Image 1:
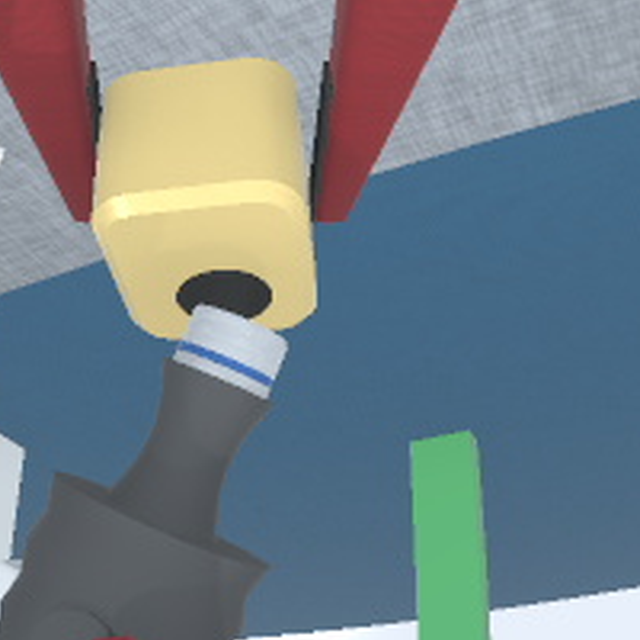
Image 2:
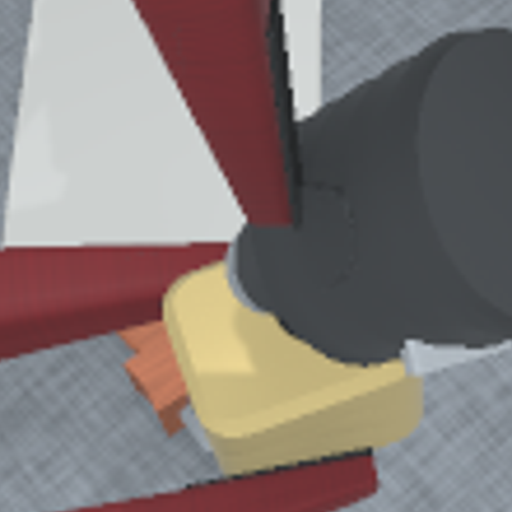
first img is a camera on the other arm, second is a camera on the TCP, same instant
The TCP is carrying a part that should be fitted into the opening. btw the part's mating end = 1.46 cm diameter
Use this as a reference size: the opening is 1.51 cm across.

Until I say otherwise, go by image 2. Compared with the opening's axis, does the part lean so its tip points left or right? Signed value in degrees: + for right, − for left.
-23

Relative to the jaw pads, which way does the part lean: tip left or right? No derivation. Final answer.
left

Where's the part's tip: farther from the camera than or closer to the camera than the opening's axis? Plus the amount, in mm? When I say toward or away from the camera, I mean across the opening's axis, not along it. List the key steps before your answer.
Image 2: tip at (268, 268), opening at (319, 301)
Image 1: tip at (242, 324), opening at (224, 297)
Let g be the gap along the axis, d the offset away from image 2's camera, and s the offset to the right in image 2
s ≈ -6.8 mm
In image 2 it looks 6.5 mm out along the axis: 0.46 g + 0.89 d + 0.03 s = 6.5
In image 1 it looks 3.9 mm out along the axis: 0.83 g + 0.56 s = 3.9
Solving: g = 9.3 mm, d = 2.7 mm
Final answer: 2.7 mm farther

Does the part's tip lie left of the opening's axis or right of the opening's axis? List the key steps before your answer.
Tip at (268, 268), opening at (319, 301)
Gap along the axis ≈ 9.3 mm
Pushed straight in, it lands at (275, 296)
Its miss has a component of 42.8 px left
Scale that way ≈ 6.27 px/mm
Offset = 42.8 / 6.27 = 6.8 mm
Final answer: left

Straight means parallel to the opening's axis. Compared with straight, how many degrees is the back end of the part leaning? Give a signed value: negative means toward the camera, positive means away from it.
-26°

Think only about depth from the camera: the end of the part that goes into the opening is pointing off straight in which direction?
Away from the camera

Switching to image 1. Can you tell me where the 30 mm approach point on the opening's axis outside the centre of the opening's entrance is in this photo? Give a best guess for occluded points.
(226, 475)

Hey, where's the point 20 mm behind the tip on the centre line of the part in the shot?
(188, 451)

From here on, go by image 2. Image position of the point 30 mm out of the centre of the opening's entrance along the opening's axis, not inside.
(301, 204)

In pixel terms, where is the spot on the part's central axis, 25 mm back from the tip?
(332, 244)

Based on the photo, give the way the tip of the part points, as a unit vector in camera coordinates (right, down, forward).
[-0.48, 0.00, 0.88]

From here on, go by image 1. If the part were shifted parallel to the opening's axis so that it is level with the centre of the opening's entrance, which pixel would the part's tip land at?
(241, 271)
